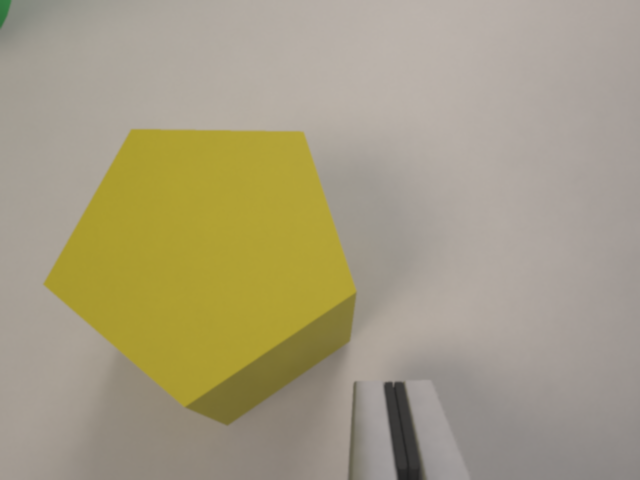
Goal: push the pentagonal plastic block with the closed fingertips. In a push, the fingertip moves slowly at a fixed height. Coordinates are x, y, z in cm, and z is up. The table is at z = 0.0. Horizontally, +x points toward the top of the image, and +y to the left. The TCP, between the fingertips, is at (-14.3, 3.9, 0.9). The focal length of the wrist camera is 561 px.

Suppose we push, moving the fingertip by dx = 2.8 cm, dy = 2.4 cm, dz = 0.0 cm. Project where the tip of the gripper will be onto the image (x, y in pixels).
(255, 272)

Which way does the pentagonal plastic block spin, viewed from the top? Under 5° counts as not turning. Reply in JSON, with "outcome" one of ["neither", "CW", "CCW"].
{"outcome": "CCW"}

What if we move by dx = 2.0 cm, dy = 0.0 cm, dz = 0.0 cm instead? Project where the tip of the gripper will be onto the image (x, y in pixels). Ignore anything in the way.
(386, 312)
